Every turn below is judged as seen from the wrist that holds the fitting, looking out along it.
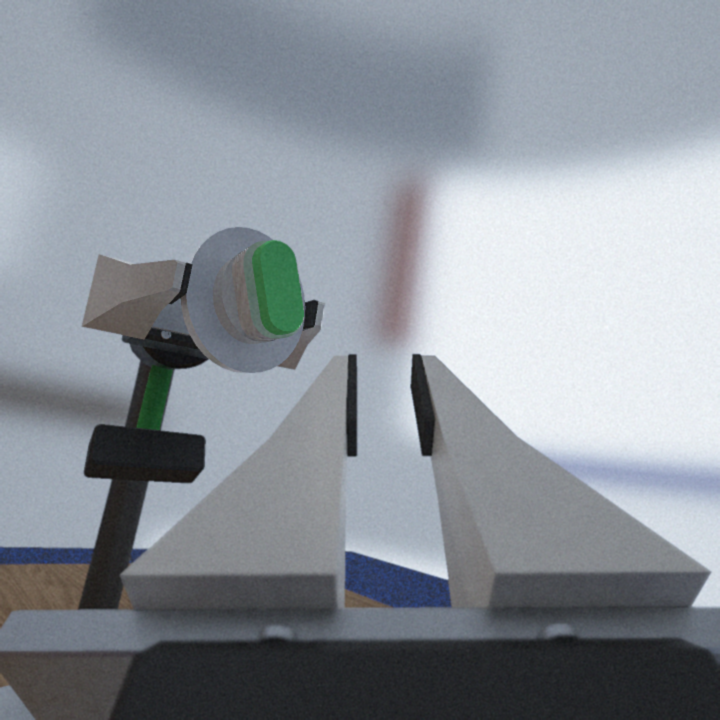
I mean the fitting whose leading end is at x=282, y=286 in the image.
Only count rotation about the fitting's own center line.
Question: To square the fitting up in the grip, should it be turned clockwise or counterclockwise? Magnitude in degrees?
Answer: counterclockwise, 20 degrees
